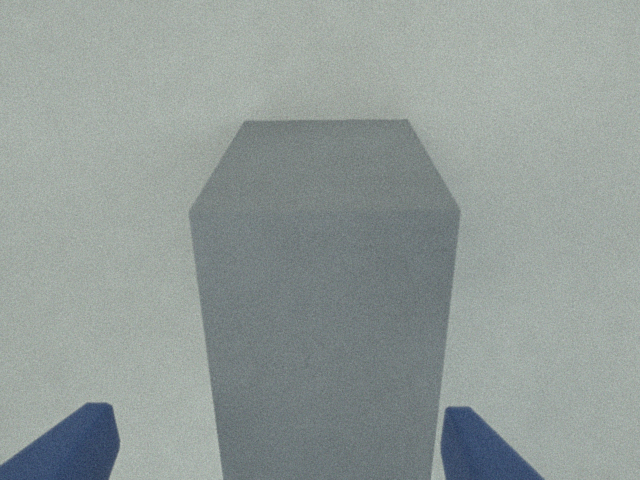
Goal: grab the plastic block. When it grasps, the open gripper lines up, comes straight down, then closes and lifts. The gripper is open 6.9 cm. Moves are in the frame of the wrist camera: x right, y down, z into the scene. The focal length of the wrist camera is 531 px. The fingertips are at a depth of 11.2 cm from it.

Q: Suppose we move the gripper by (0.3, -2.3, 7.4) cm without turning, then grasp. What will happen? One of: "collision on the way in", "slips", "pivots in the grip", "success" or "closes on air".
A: collision on the way in
